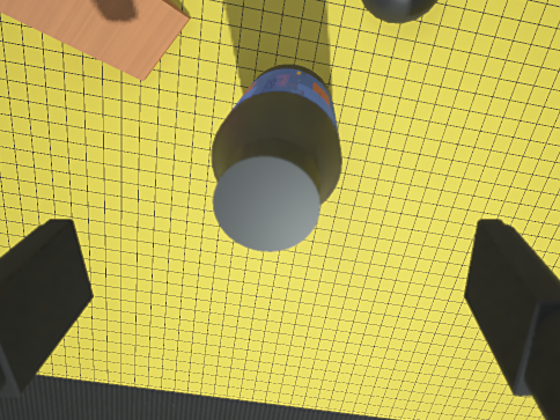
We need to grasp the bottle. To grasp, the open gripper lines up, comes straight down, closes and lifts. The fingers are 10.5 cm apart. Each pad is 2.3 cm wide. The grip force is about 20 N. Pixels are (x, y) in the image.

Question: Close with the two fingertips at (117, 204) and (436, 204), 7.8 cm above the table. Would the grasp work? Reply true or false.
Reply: true
